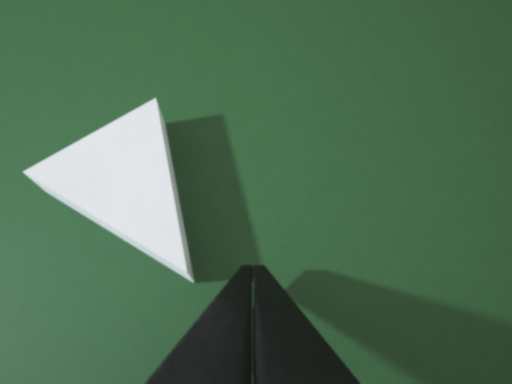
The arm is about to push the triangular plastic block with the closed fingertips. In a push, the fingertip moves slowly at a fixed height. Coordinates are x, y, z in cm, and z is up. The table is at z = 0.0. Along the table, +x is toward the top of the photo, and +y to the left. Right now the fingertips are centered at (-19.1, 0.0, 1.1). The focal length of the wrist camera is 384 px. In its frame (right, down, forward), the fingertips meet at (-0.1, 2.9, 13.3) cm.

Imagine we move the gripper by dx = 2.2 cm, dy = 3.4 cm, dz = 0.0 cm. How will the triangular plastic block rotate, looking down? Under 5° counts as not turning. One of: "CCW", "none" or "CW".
CW
